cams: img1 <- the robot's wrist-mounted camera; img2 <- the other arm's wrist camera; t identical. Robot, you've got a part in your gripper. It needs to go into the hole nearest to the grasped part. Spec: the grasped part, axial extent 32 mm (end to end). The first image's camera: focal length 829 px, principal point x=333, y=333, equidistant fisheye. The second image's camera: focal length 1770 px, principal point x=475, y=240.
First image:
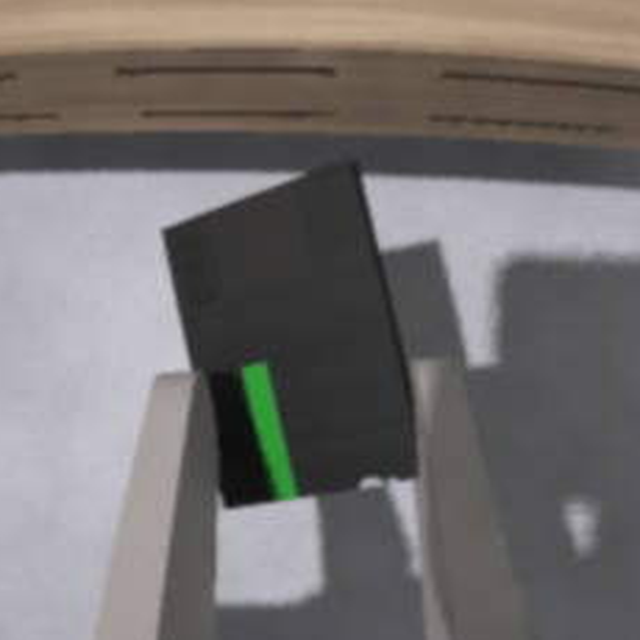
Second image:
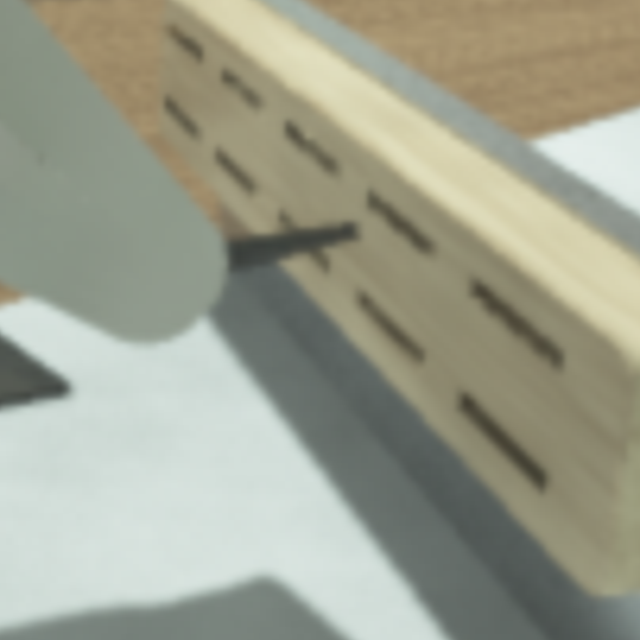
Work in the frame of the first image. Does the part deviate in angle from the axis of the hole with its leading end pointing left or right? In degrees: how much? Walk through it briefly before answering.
Leading end at x=253, y=196
30 mm back along its center line: x=318, y=475
If it were straight, that would be at x=242, y=482
The difference has a component of 75.5 px right
At about 9.67 px/mm, that's 75.5 / 9.67 = 7.8 mm
Its back end leans asin(7.8 / 30) = 15° that way, so its leading end points left
=> 15 degrees left

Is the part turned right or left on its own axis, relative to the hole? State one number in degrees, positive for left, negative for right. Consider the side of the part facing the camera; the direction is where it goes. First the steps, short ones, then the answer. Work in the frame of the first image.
Across its leading end, its midline runs from x=166, y=229 to x=353, y=159
Matched to the hole, that would run from x=145, y=223 to x=364, y=170
So it's rolled about 26° left
=> 26

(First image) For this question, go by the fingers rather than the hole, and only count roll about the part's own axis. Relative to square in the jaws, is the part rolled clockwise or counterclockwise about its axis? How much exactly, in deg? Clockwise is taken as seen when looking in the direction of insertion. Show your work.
Across its leading end, its midline runs from x=166, y=229 to x=353, y=159
Square in the fingers, that would run from x=145, y=223 to x=364, y=170
So it's rolled about 26° counterclockwise
=> 26 degrees counterclockwise
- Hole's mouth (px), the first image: x=221, y=71
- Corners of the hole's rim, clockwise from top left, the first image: x=109, y=68, x=334, y=67, x=335, y=77, x=116, y=77
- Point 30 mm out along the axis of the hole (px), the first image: x=205, y=346
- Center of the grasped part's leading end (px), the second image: x=307, y=244
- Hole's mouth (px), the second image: x=399, y=224
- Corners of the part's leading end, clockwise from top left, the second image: x=257, y=251, x=358, y=221, x=361, y=238, x=260, y=266
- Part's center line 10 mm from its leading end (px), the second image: x=238, y=254
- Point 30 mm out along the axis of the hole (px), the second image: x=173, y=229
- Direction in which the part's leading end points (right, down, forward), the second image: [0.78, -0.12, 0.62]
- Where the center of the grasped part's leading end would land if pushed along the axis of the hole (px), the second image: x=409, y=242
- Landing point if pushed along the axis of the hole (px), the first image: x=260, y=75
